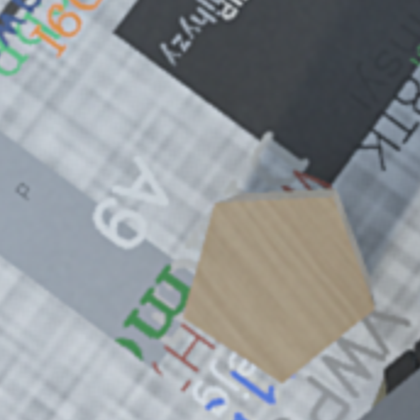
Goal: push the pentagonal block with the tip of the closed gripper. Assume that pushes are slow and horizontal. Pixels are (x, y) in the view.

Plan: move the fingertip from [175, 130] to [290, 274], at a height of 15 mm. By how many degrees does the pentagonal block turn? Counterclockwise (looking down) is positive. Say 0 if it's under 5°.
0
